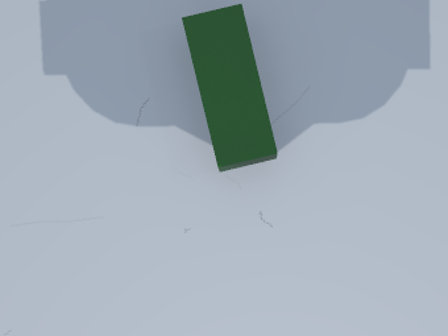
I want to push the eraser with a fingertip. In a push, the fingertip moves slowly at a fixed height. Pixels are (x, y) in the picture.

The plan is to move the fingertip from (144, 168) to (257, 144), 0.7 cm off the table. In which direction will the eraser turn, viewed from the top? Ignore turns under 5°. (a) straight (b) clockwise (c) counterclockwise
c

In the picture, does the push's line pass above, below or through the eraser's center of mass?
Below it

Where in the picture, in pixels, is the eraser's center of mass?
(230, 90)

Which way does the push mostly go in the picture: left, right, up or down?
right
